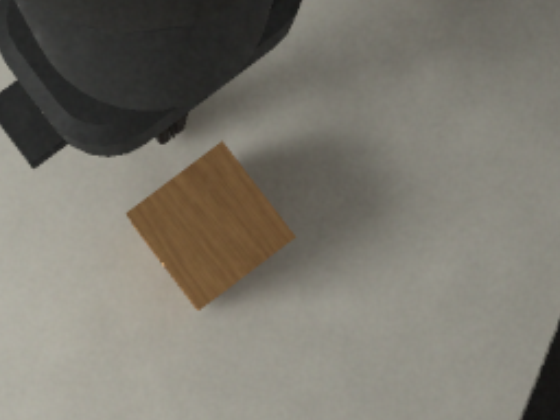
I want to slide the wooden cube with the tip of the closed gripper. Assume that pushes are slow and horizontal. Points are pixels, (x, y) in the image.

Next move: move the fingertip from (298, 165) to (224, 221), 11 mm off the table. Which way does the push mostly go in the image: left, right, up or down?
left

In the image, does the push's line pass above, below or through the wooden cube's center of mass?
Through it

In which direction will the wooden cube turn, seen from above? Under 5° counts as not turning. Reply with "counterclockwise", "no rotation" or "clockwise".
no rotation
